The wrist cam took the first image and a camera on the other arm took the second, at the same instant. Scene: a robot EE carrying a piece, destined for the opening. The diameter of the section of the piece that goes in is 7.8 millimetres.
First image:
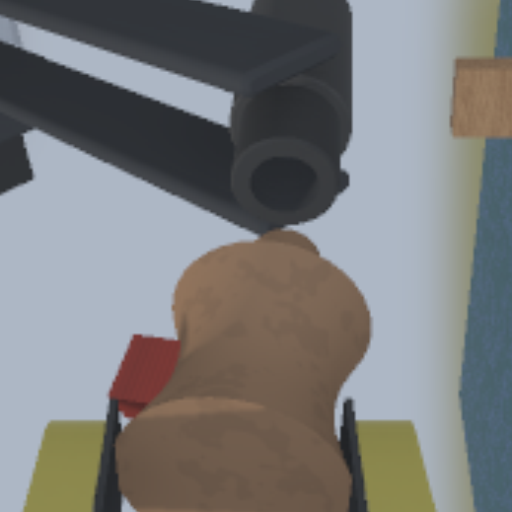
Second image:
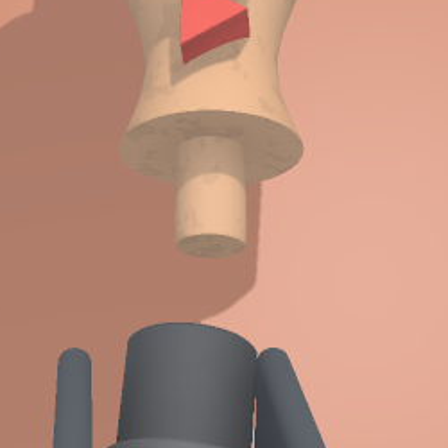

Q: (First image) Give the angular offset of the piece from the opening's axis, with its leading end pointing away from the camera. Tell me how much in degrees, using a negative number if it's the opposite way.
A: 3.7
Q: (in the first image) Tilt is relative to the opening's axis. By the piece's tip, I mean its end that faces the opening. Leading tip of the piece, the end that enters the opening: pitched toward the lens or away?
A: Away
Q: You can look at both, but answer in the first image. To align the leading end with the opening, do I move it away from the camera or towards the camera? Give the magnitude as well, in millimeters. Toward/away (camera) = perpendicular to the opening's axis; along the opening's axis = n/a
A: Towards, 1 mm
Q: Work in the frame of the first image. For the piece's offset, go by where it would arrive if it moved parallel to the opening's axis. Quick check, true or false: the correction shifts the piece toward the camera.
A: True
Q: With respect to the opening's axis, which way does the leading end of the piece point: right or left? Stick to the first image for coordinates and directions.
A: Right
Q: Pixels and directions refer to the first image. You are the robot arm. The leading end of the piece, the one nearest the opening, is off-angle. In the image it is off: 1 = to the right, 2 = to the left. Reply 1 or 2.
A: 1
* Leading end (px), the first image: (286, 255)
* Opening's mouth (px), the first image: (284, 184)
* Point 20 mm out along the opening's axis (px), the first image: (273, 298)
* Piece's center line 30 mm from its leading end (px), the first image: (236, 464)
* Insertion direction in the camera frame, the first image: [0.08, -0.64, 0.76]
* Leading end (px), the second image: (210, 246)
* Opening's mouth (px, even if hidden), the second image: (192, 346)
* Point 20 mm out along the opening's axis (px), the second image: (207, 177)
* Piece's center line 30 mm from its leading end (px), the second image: (210, 9)
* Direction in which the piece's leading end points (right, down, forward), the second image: [-0.04, 0.89, -0.45]
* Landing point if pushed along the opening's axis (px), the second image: (201, 350)
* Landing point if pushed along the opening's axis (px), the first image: (292, 191)
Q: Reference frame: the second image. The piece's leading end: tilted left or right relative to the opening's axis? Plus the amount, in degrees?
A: Right, 4.4°
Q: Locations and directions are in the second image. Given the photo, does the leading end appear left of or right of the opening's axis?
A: Right
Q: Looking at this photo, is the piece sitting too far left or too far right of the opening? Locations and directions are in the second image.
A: It's sitting too far right.
